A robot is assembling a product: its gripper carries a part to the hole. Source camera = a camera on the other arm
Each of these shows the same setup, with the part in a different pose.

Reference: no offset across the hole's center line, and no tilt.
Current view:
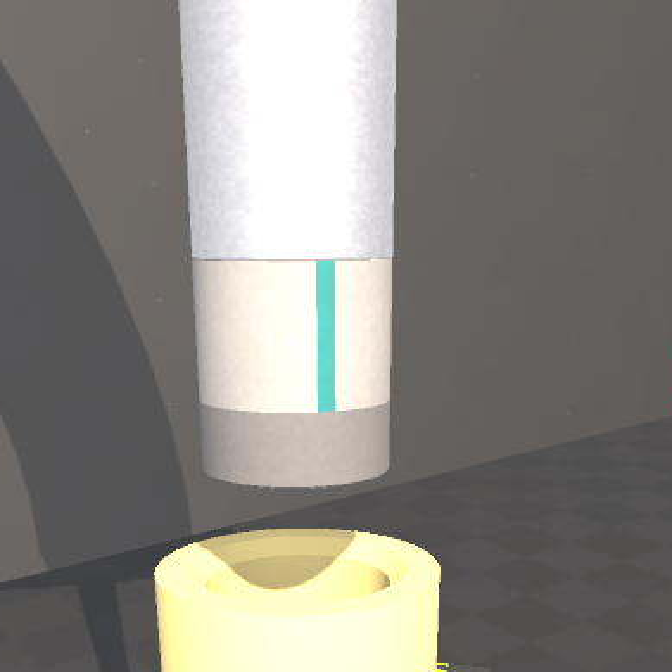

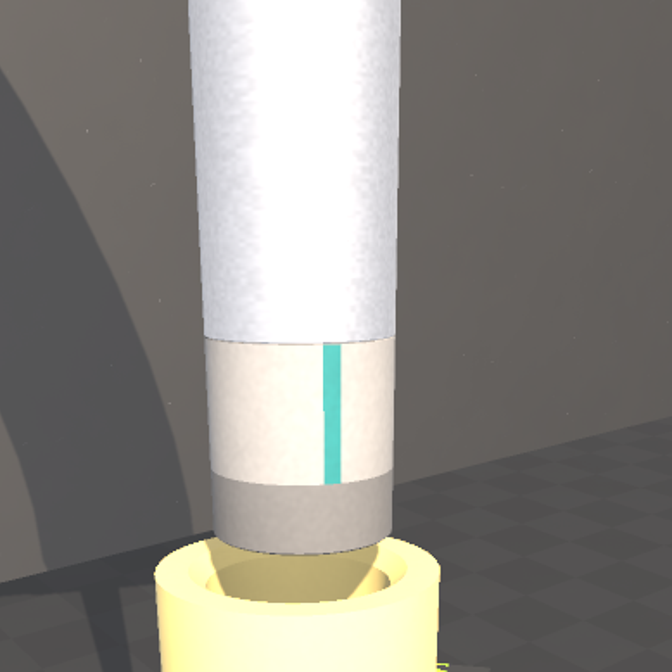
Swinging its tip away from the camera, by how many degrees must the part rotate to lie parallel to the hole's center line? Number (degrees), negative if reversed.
0
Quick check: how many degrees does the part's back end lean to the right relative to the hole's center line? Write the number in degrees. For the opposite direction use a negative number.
0
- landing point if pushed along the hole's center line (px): [303, 559]
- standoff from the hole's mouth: 3.0 mm

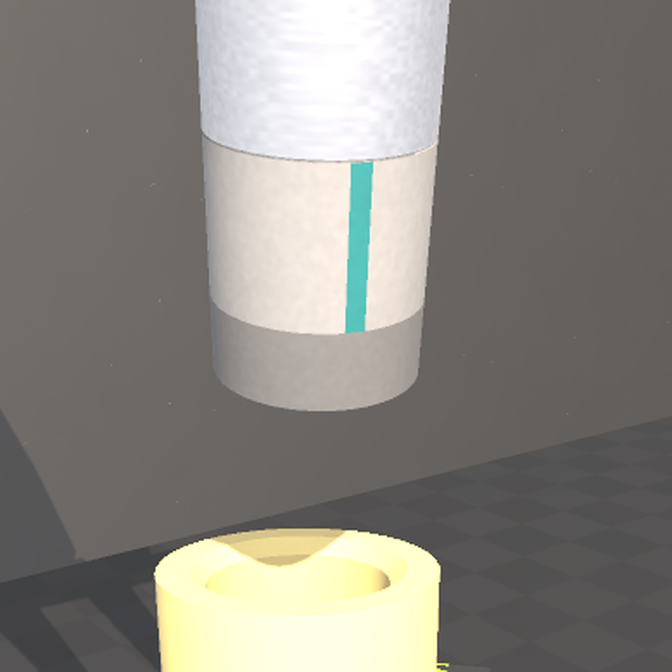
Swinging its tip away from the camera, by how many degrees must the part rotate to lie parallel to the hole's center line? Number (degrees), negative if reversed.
-18
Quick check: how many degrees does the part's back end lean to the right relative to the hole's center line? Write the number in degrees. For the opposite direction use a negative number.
1
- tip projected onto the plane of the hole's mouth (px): [318, 584]
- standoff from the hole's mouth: 20.4 mm

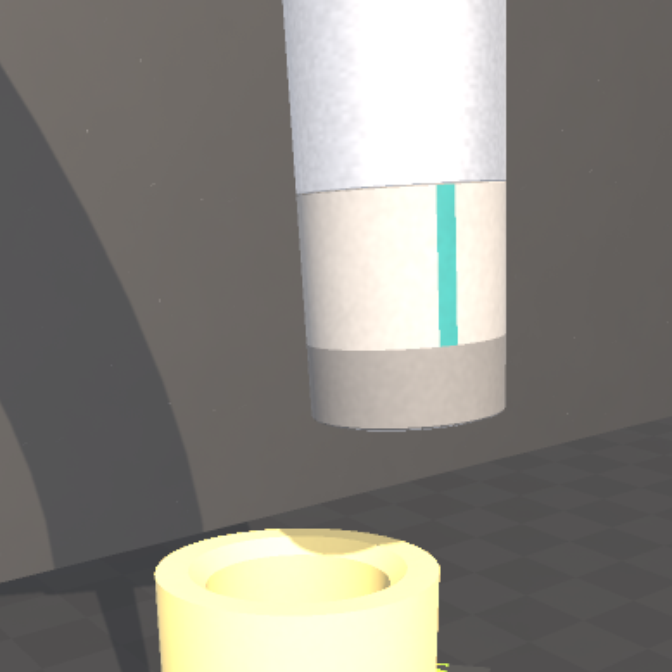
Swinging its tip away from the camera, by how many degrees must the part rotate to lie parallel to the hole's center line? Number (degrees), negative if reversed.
-1
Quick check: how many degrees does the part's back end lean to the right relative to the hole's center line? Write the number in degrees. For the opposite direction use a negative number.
-3
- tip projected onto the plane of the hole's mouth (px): [404, 571]
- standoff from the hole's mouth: 15.8 mm

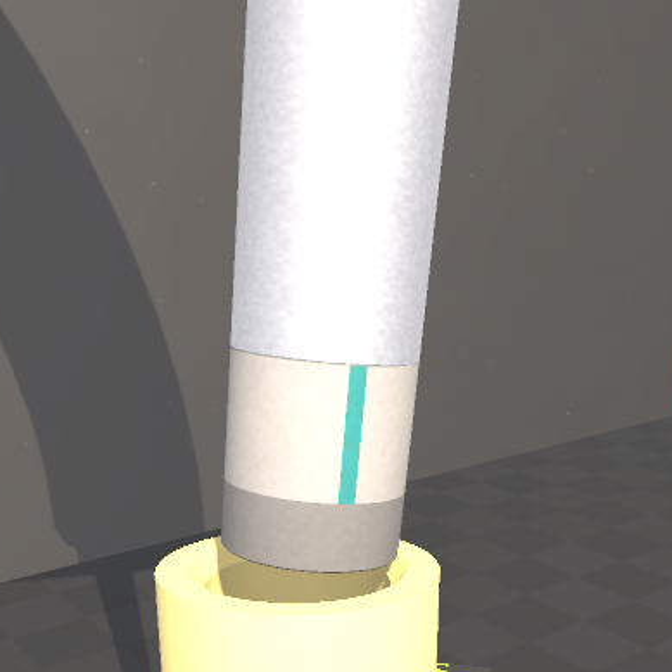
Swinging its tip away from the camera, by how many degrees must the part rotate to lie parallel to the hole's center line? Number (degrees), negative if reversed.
1
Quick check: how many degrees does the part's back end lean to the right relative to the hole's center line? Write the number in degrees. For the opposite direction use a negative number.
5
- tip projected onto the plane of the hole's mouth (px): [309, 561]
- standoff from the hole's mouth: 1.4 mm
